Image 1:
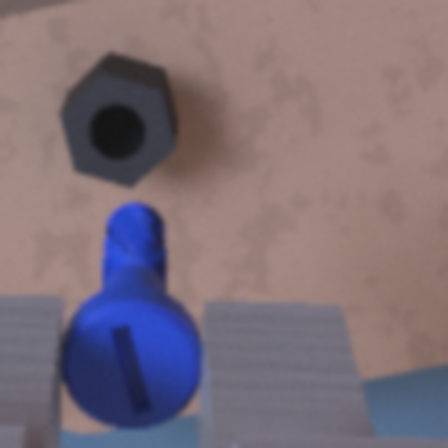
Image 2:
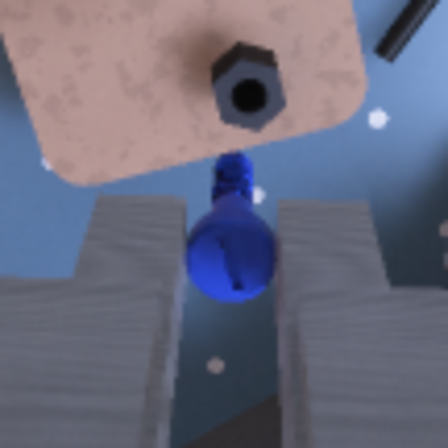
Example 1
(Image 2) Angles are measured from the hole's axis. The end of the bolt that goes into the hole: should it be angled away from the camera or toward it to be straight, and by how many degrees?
Toward the camera, 2°

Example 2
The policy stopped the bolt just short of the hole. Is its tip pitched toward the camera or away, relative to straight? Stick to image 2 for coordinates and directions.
Its tip is pitched away from the camera.

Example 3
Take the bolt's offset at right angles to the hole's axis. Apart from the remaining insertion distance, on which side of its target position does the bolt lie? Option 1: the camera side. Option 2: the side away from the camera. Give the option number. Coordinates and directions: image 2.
1

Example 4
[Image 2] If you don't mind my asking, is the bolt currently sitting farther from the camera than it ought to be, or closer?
closer

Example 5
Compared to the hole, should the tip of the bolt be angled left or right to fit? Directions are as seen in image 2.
Left.

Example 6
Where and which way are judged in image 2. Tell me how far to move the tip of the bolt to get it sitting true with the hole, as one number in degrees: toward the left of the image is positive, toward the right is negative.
3°

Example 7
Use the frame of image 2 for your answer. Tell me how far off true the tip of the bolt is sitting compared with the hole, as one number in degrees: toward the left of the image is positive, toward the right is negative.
-3°

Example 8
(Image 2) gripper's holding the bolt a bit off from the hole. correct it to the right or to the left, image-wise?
to the right

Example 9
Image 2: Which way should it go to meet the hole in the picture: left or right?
Right
